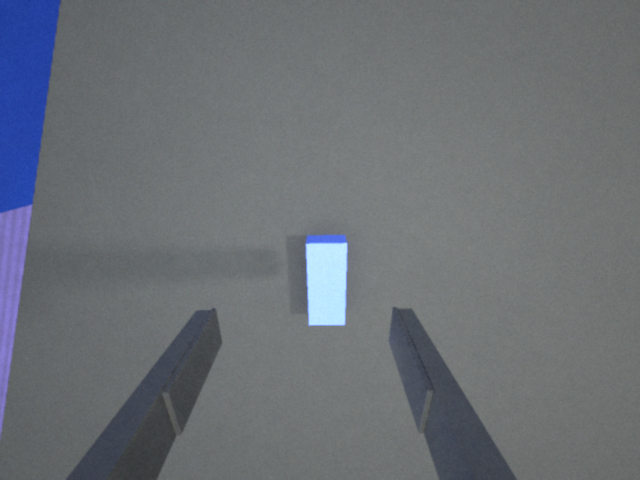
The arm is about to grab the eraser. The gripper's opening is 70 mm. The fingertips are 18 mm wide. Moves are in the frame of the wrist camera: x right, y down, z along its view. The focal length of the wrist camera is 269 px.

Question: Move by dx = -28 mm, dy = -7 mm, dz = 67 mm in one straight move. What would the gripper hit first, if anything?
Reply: The eraser

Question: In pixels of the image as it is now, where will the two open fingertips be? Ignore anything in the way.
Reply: (215, 282) and (321, 281)

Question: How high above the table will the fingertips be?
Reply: -8 mm
